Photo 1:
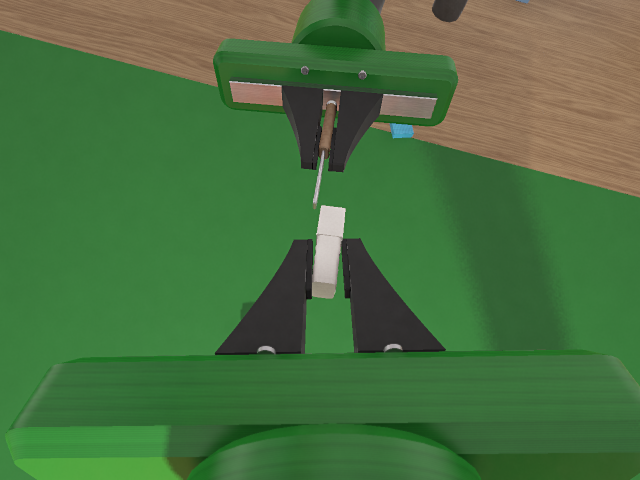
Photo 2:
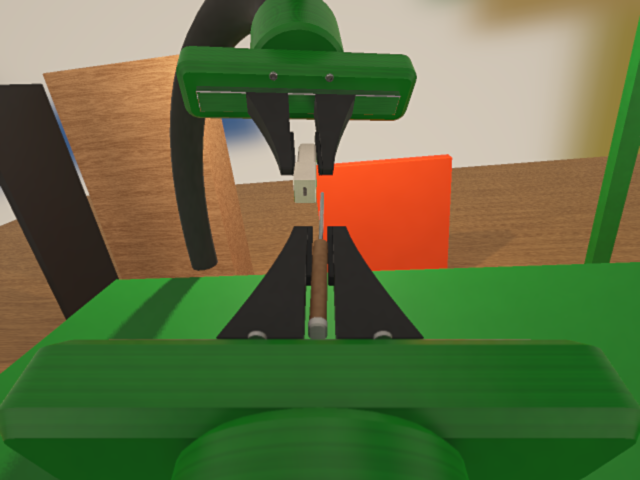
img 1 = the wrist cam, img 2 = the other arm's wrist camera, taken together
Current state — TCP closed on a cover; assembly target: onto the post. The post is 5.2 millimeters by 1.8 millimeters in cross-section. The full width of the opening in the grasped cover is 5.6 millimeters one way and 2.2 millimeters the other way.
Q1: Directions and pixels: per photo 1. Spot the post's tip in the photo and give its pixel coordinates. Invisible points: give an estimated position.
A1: (314, 206)
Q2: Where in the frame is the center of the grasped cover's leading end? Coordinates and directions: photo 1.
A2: (332, 216)
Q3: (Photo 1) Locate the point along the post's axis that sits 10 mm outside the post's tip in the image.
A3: (311, 222)
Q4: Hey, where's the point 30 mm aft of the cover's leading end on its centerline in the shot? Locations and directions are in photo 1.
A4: (325, 270)
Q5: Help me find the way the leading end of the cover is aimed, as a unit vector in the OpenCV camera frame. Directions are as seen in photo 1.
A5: [0.11, -0.79, 0.61]
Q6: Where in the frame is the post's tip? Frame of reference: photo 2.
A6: (322, 195)
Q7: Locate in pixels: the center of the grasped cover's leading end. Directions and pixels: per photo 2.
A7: (304, 191)
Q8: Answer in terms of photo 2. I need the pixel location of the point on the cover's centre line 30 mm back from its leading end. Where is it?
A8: (307, 161)
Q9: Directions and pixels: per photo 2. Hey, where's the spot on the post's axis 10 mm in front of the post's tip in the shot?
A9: (322, 185)
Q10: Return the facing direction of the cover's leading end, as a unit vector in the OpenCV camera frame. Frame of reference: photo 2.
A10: [-0.02, 0.68, -0.73]
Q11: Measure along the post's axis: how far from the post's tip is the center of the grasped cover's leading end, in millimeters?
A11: 4.6 mm
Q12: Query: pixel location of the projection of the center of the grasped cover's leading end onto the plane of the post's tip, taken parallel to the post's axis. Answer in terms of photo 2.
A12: (304, 196)
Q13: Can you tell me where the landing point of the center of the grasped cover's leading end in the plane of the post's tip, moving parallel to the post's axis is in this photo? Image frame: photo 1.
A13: (333, 209)
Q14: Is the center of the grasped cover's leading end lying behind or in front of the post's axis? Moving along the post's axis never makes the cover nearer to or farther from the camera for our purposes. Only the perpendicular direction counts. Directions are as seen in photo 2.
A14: Behind
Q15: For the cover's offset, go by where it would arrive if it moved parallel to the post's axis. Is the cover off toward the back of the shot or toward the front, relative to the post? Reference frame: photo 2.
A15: Toward the back
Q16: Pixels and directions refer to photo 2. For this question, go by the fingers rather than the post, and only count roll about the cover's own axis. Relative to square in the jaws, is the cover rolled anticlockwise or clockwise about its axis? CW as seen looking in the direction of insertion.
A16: Clockwise
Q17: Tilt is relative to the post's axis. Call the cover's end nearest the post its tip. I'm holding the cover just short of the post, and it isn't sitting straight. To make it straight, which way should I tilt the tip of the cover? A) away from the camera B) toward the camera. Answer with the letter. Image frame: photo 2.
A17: B
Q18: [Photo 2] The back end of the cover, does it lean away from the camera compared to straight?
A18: No
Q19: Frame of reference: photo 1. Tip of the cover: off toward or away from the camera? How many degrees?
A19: Away, 2.1°
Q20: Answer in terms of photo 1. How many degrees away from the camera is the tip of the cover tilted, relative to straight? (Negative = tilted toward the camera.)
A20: 2.1°
